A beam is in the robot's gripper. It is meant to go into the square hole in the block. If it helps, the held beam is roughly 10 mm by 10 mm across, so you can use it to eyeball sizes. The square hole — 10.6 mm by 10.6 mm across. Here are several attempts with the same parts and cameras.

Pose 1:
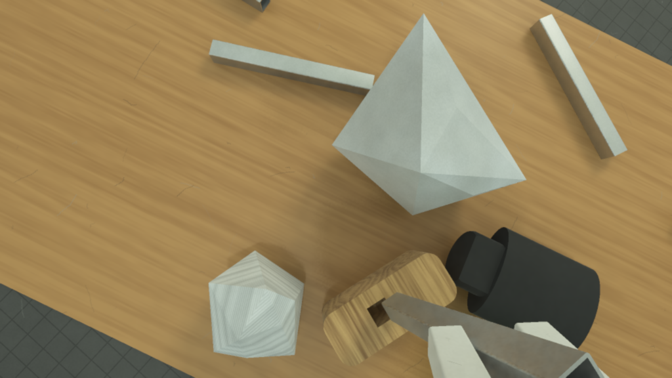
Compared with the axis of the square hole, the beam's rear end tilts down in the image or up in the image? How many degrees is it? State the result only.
Up, 3.9 degrees

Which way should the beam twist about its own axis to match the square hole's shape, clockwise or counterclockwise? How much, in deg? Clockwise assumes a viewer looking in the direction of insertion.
Counterclockwise, 0.6 degrees

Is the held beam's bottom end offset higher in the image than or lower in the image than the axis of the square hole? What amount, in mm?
Higher, 4.1 mm

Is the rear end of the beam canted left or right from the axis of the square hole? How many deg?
Right, 6.1 degrees

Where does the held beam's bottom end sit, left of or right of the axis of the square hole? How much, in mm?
Right, 5.4 mm

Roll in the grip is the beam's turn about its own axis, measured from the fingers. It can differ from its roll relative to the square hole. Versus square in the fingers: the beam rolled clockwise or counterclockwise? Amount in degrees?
Counterclockwise, 28.1 degrees

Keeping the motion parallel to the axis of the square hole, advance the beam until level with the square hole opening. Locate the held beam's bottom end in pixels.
(391, 303)

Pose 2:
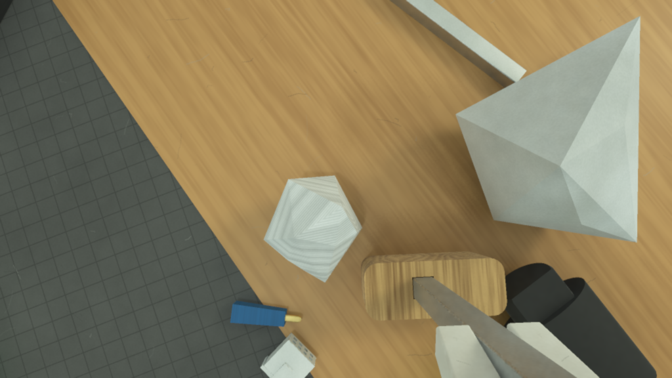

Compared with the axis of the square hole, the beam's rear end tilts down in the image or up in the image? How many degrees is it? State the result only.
0.0 degrees

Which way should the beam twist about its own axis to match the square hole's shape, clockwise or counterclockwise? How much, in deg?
0.0 degrees

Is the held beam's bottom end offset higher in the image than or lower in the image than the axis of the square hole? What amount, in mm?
0.0 mm

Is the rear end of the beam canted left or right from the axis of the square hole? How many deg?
0.0 degrees

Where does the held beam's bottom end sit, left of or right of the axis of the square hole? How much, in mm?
0.0 mm

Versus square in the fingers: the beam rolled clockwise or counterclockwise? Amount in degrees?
0.0 degrees

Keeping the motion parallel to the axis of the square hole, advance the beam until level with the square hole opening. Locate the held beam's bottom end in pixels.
(423, 287)

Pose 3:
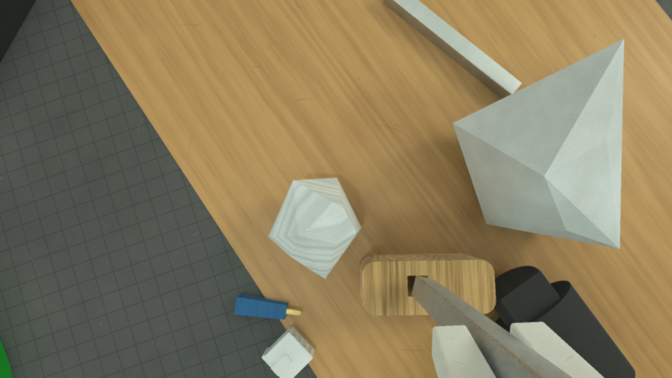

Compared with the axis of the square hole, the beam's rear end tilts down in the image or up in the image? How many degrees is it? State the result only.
0.0 degrees

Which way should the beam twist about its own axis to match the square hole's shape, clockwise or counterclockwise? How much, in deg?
Counterclockwise, 15.7 degrees

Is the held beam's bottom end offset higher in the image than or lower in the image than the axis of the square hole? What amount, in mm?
Higher, 1.3 mm

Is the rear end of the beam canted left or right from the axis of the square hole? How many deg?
0.0 degrees

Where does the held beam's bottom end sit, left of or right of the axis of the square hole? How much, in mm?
Right, 0.5 mm

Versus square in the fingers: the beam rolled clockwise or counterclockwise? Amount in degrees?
Clockwise, 17.3 degrees

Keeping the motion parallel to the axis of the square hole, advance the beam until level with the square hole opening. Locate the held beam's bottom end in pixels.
(418, 283)

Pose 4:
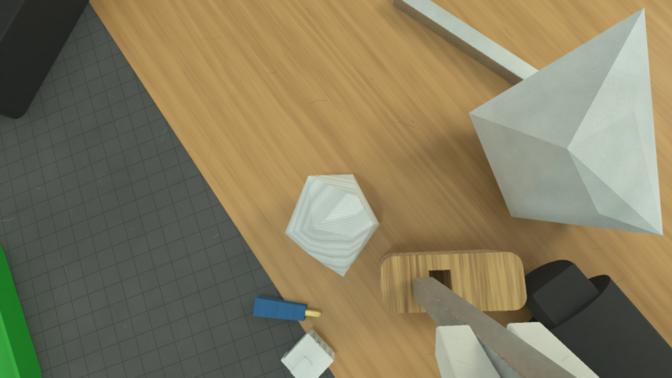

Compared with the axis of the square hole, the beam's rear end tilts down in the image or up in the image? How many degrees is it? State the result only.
Down, 3.8 degrees

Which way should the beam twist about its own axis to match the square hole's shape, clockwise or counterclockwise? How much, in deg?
0.0 degrees

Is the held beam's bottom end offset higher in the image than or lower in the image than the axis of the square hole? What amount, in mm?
Lower, 3.0 mm

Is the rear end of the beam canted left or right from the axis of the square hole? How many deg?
Right, 4.3 degrees

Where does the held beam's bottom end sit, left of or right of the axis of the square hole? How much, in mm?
Left, 8.6 mm

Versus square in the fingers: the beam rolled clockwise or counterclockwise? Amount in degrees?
0.0 degrees

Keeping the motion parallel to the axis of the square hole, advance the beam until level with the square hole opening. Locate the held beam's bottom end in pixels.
(422, 287)

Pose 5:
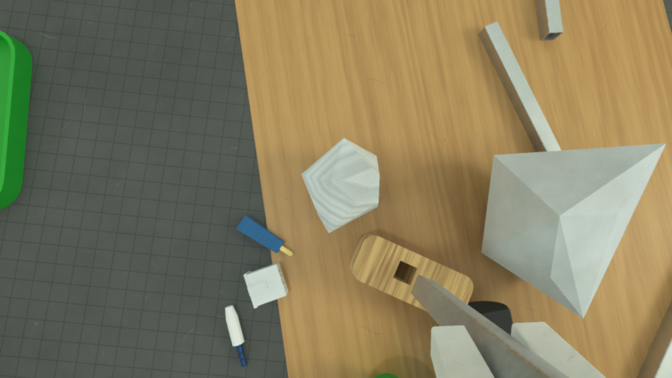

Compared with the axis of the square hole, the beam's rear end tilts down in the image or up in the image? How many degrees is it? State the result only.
Down, 1.2 degrees

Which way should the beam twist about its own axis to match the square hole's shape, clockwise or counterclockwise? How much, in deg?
Clockwise, 1.4 degrees

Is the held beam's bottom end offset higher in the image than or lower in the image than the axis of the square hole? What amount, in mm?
Lower, 2.9 mm

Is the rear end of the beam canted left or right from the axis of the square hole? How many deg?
Left, 3.1 degrees

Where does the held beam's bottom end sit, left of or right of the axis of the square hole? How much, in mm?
Right, 2.3 mm

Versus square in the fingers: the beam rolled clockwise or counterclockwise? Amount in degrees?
Clockwise, 25.5 degrees

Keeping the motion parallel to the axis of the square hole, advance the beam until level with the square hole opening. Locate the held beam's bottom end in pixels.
(409, 278)

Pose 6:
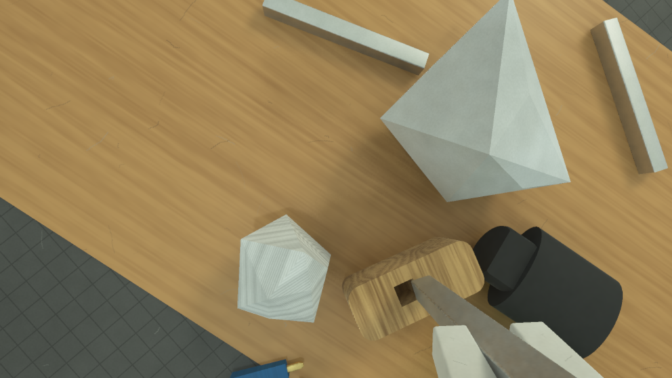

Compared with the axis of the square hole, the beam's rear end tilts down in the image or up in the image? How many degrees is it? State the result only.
Up, 0.3 degrees

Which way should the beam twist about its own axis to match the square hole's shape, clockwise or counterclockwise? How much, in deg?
Counterclockwise, 5.5 degrees

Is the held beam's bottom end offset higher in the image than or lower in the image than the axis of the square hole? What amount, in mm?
Higher, 2.9 mm

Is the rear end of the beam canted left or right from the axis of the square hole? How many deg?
Left, 6.4 degrees

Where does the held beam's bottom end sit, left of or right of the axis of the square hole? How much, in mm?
Right, 7.2 mm

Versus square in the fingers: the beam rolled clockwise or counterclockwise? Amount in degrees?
Counterclockwise, 14.5 degrees

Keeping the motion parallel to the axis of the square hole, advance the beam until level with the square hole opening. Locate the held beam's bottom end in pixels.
(421, 286)

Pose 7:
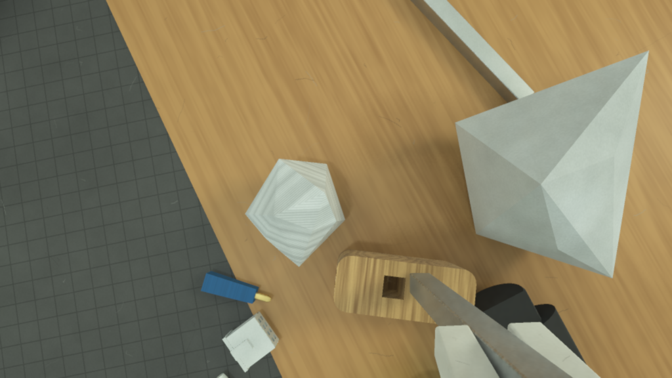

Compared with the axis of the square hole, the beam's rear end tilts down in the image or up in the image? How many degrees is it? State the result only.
Down, 1.8 degrees

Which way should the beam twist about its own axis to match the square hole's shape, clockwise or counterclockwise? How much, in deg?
Clockwise, 6.8 degrees

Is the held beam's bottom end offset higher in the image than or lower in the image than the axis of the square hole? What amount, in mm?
Higher, 2.2 mm

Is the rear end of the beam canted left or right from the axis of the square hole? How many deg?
Right, 1.3 degrees

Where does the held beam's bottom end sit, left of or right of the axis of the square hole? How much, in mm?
Right, 12.7 mm

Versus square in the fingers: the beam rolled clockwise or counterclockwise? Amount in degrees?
Clockwise, 2.8 degrees

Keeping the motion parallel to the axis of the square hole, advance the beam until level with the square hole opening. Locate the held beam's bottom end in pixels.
(419, 283)

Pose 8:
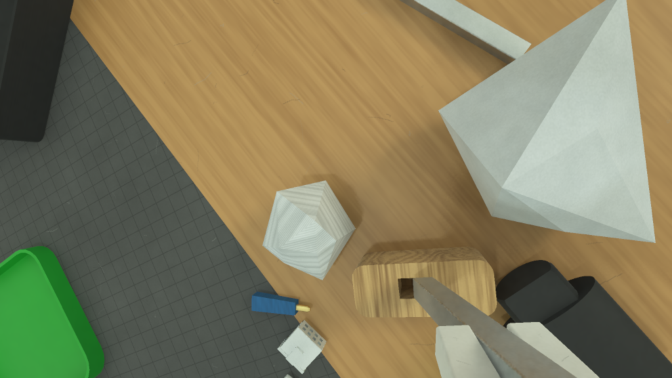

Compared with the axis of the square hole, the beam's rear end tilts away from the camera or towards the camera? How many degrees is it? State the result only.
Towards, 7.4 degrees

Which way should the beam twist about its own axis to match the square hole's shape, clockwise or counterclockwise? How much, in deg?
Counterclockwise, 3.1 degrees

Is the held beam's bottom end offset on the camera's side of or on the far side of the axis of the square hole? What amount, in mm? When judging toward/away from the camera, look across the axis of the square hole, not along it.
Camera's side, 2.0 mm

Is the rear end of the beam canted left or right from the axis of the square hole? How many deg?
Right, 13.1 degrees

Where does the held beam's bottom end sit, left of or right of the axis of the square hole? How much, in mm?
Right, 6.9 mm

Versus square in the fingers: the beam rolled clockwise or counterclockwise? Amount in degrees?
0.0 degrees

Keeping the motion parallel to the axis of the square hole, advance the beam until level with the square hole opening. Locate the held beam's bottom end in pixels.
(423, 285)
